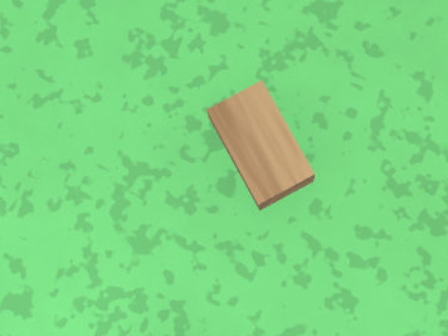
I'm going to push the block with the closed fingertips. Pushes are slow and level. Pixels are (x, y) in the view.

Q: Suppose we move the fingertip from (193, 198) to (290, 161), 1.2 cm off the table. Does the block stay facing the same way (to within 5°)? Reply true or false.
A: false
